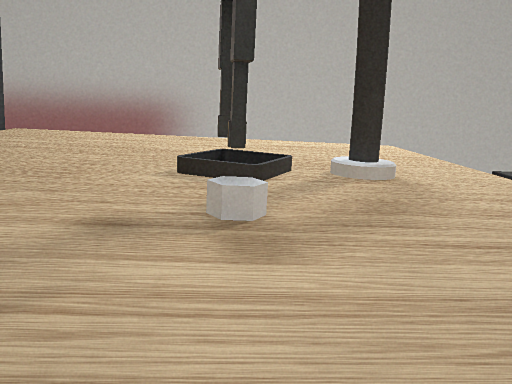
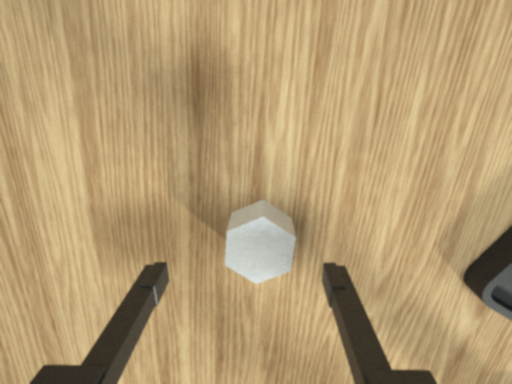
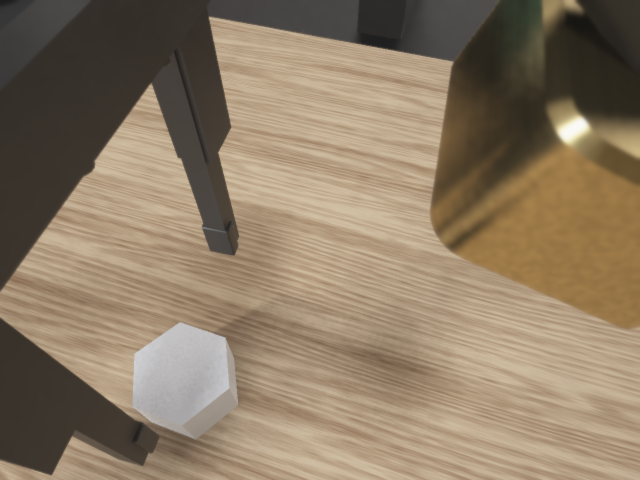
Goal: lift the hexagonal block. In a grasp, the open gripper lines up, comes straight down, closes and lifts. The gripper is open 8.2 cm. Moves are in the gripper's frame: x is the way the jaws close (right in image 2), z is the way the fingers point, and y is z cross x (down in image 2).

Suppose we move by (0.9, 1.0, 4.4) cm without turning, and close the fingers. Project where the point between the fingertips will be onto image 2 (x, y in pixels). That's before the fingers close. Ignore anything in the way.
(262, 245)

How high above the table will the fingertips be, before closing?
1.8 cm

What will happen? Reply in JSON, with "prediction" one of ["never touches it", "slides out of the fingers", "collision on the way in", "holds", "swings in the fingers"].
{"prediction": "holds"}

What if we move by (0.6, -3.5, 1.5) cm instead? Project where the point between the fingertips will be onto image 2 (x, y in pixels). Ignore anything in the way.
(255, 199)

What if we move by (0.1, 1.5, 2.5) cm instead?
(249, 267)

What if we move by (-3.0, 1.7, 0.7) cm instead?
(195, 288)

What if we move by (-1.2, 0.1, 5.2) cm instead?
(231, 228)
